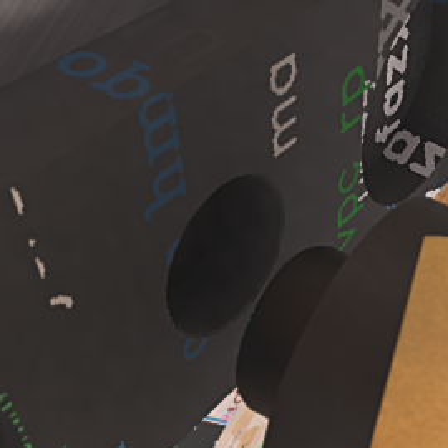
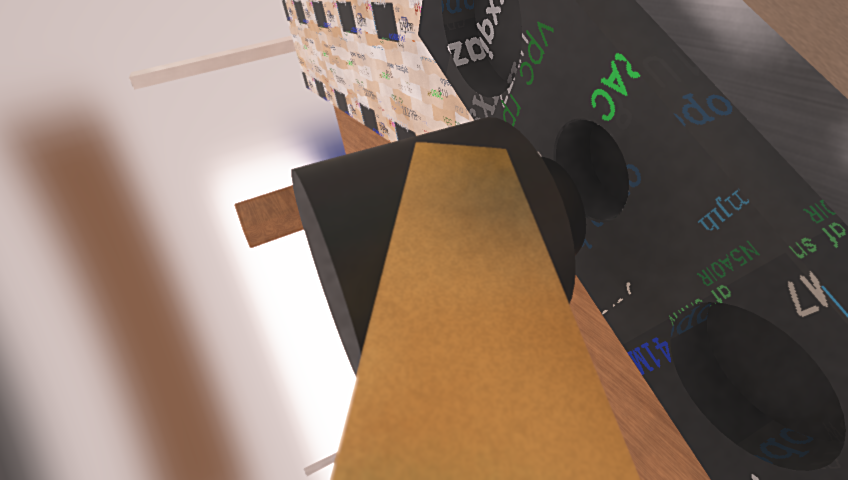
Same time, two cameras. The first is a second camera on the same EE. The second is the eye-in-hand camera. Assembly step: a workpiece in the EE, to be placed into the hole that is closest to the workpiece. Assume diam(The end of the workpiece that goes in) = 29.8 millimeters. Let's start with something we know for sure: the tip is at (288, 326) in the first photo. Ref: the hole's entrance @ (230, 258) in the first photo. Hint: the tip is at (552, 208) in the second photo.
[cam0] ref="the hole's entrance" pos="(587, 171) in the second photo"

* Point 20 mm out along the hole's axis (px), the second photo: (531, 193)
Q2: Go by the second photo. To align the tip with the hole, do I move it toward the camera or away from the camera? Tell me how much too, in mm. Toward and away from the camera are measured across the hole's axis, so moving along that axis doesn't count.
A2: Away, 3 mm
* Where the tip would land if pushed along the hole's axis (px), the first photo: (205, 281)
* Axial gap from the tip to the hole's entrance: 17 mm
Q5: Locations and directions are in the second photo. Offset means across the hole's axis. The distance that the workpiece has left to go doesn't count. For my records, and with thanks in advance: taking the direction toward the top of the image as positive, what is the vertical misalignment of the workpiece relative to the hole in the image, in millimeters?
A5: -6 mm
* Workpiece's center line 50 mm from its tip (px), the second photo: (381, 265)
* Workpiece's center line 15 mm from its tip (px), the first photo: (366, 365)
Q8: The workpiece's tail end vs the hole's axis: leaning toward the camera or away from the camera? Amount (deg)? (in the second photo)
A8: Away, 1°
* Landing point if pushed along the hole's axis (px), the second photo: (601, 188)
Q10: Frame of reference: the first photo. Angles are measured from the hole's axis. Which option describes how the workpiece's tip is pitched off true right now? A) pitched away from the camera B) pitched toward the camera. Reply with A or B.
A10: B
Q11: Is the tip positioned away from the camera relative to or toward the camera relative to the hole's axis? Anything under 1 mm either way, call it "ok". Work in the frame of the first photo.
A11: Toward
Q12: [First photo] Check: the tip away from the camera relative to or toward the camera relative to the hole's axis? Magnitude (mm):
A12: Toward, 4 mm
